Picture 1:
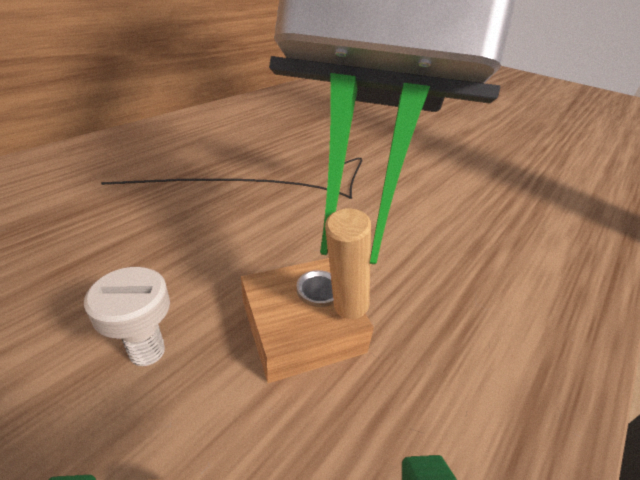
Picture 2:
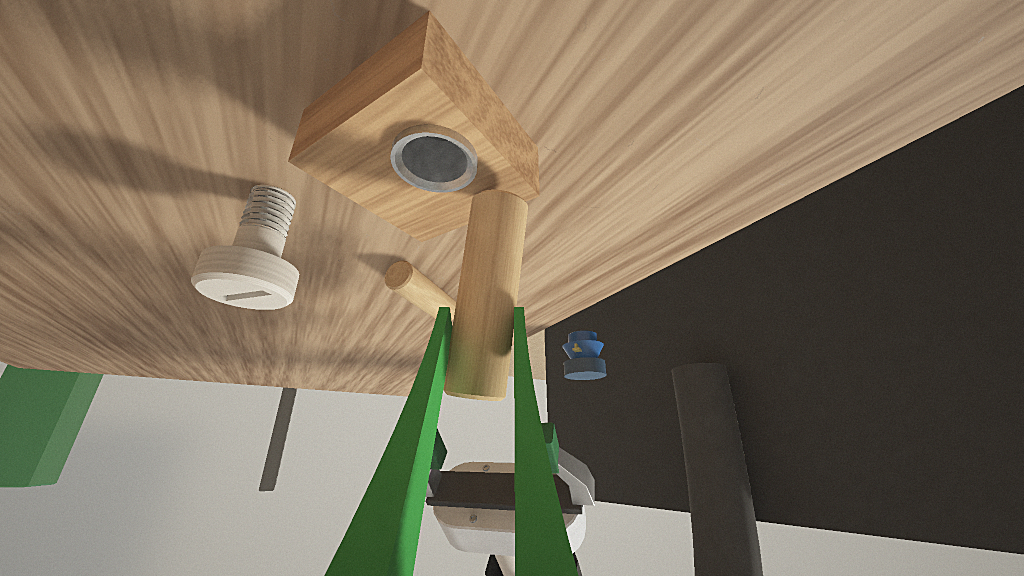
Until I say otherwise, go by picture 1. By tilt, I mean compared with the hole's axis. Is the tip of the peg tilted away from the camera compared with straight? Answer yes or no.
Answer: yes

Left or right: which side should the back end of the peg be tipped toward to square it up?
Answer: Right

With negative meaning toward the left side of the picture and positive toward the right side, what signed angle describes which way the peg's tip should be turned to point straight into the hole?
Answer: -8°

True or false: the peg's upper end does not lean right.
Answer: true

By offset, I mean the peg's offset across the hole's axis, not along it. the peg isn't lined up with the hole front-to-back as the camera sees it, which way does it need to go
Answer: back, away from the camera

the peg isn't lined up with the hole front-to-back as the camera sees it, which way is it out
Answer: forward, toward the camera

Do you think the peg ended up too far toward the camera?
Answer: Yes

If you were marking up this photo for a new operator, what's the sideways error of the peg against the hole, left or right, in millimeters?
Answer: Right, 21.0 mm
